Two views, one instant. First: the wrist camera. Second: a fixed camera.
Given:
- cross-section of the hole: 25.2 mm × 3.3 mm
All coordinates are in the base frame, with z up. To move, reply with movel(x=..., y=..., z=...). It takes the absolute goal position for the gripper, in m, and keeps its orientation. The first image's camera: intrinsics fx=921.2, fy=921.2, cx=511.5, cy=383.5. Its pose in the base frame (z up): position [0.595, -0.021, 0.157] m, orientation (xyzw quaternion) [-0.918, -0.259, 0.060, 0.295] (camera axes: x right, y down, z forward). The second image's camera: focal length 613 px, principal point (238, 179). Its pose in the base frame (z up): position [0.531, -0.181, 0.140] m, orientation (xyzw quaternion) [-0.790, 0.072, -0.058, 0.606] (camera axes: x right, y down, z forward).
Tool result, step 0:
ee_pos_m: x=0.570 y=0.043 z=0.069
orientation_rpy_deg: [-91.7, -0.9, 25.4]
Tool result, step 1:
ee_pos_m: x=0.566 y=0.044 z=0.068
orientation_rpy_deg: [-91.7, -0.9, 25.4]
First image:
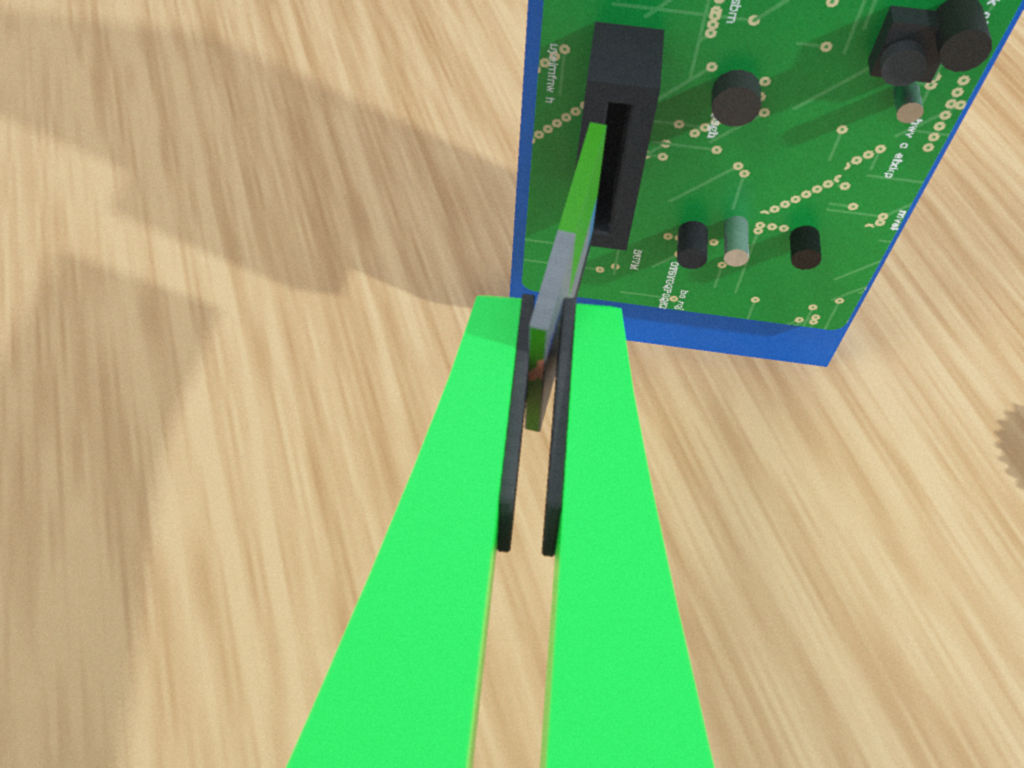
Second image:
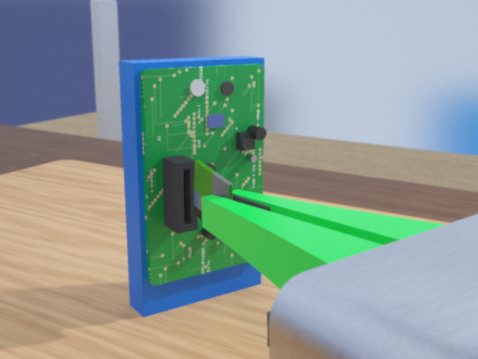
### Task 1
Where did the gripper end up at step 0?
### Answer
x=0.570 y=0.043 z=0.069
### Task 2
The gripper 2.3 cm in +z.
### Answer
movel(x=0.566, y=0.044, z=0.091)
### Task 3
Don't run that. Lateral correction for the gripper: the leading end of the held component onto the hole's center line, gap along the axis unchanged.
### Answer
movel(x=0.568, y=0.045, z=0.060)
